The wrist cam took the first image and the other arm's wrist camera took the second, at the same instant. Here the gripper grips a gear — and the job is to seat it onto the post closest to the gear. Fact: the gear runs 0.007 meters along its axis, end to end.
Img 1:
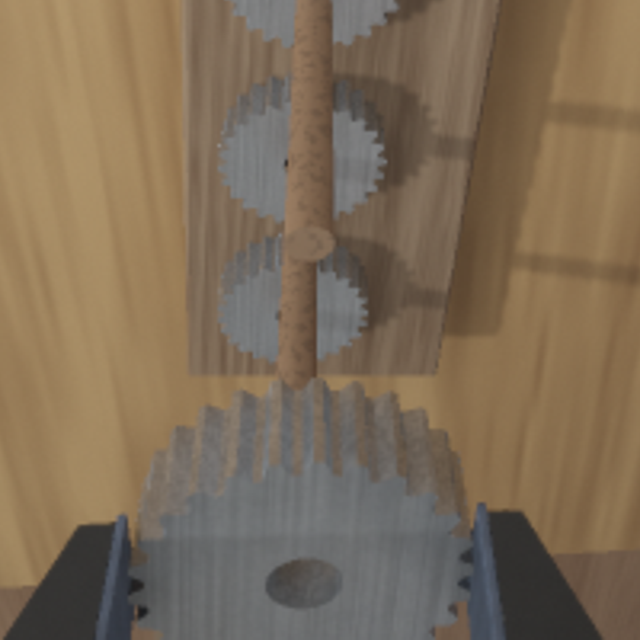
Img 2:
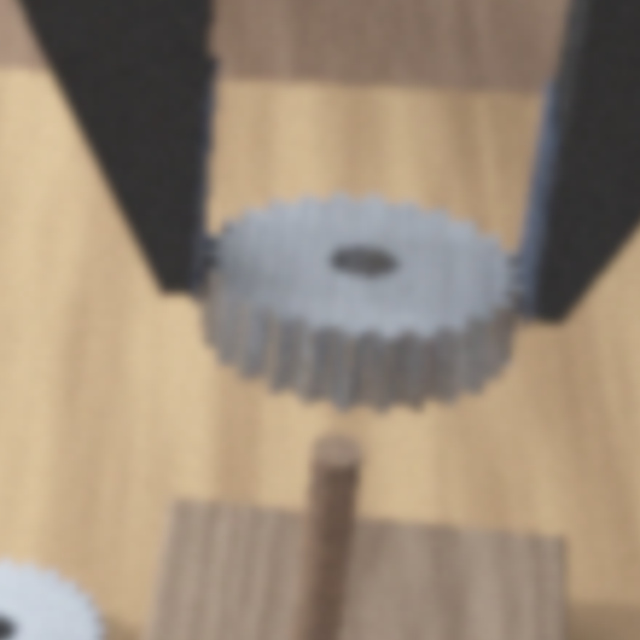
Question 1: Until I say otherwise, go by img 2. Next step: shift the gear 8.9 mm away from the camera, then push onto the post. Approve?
No. Swing the gear's tail end 6° towards the camera, pivoting on its leading end. Then make that move, and slide it straight on.
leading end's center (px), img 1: [304, 494]
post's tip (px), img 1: [309, 244]
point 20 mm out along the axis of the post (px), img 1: [305, 445]
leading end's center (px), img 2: [354, 336]
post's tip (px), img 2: [337, 449]
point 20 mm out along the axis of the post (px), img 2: [358, 271]
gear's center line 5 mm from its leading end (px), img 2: [361, 285]
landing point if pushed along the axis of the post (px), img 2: [334, 505]
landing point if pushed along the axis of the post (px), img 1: [308, 303]
